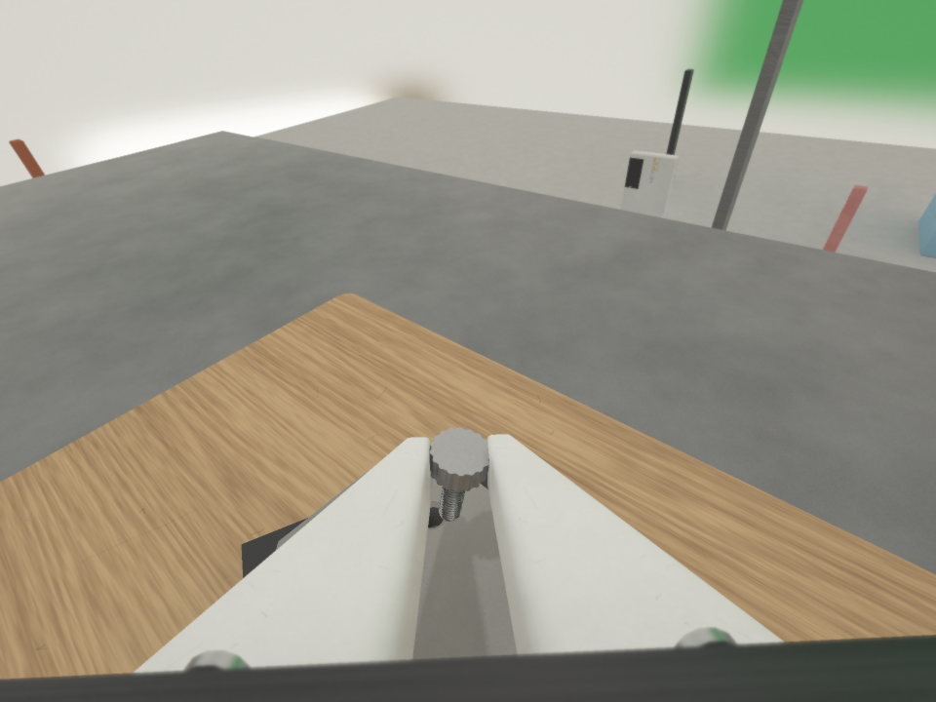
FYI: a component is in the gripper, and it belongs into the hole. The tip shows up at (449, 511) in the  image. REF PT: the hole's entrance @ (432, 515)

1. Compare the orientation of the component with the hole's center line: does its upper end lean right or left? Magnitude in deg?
11 deg right
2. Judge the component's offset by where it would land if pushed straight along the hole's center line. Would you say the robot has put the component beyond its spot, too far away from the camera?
No
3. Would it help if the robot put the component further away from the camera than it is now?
Yes
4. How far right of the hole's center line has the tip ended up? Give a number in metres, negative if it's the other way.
+0.005
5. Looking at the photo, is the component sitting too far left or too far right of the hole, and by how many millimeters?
Too far right, 5 mm
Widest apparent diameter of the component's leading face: 22 px
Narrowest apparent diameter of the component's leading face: 19 px
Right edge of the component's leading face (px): (460, 510)
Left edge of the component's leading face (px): (438, 513)
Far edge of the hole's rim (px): (430, 505)
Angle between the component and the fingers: 61 deg
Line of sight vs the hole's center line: 31 deg
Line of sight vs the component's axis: 34 deg
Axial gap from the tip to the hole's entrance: 0.024 m
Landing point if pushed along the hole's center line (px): (455, 555)
